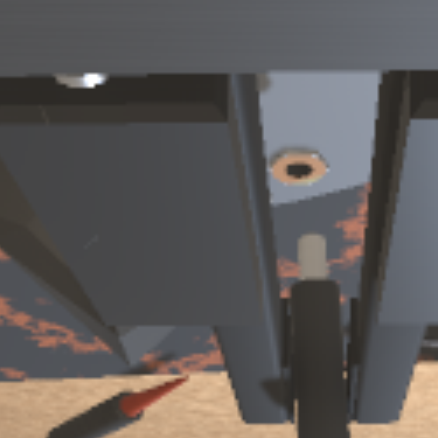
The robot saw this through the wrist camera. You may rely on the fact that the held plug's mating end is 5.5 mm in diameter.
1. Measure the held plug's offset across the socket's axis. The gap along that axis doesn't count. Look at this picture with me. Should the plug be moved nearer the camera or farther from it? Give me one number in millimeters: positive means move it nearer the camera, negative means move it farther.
-4 mm
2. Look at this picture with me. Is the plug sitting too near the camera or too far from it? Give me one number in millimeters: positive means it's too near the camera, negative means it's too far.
+4 mm
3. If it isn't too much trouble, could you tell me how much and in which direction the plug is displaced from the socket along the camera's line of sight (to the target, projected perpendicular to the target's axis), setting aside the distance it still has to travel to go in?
4 mm toward the camera
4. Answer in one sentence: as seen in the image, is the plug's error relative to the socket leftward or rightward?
Its error is rightward.
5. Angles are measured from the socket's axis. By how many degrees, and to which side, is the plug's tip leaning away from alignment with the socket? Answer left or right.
2 degrees, left
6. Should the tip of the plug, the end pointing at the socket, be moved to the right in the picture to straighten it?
Yes
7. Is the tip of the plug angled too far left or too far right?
Too far left
